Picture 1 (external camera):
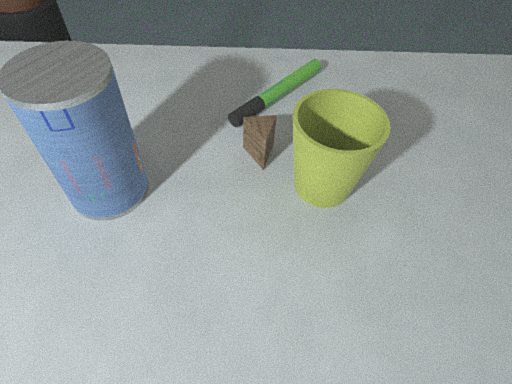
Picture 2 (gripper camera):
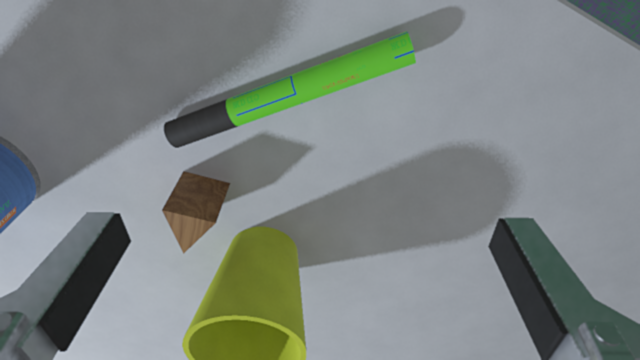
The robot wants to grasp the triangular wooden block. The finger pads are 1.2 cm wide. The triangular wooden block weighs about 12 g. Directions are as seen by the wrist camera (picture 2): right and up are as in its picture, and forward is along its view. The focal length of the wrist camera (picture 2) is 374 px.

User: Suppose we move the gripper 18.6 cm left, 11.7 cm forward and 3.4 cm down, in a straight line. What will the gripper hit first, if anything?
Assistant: The can

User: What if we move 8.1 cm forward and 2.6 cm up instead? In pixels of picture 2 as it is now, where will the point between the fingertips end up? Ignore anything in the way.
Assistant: [313, 158]

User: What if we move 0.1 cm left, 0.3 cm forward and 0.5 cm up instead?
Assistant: [306, 212]

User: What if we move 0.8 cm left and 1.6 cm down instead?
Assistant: [280, 284]
